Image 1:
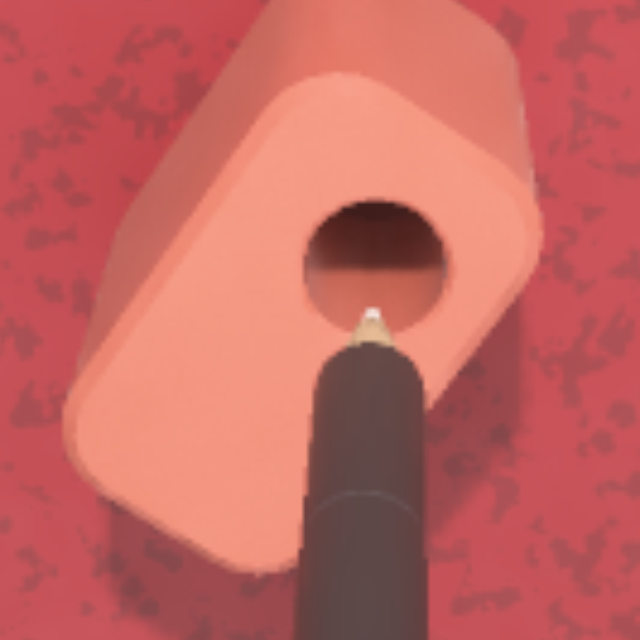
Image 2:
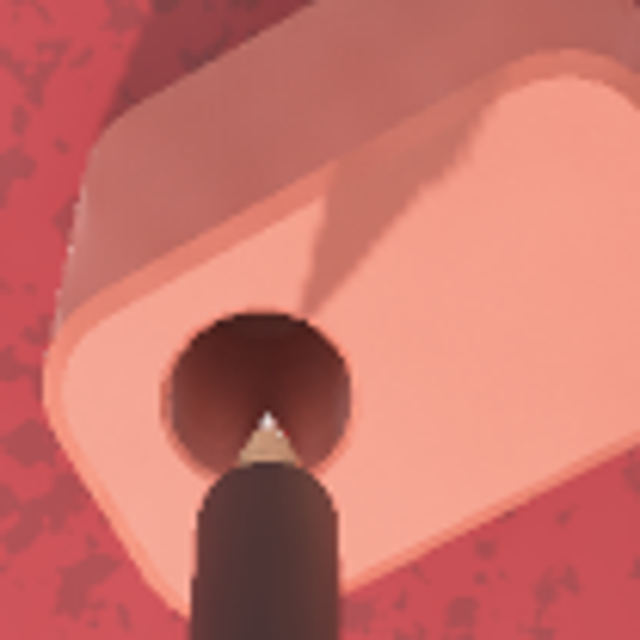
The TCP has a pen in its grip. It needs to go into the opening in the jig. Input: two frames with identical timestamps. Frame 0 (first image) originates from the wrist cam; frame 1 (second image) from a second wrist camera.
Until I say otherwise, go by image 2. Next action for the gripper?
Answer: It's lined up and straight, so push it straight in.
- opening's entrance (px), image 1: (374, 271)
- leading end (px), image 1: (372, 312)
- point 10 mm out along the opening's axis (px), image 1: (373, 310)
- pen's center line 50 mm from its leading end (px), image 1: (362, 558)
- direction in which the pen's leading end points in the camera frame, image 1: [0.10, -0.45, 0.89]
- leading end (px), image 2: (269, 422)
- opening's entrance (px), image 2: (259, 401)
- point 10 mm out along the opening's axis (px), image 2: (258, 451)
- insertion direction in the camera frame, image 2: [0.09, -0.45, 0.89]
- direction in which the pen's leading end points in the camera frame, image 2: [0.09, -0.46, 0.88]
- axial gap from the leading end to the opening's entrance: 7.2 mm
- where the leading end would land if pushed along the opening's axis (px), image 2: (269, 387)
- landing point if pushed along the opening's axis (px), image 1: (372, 284)
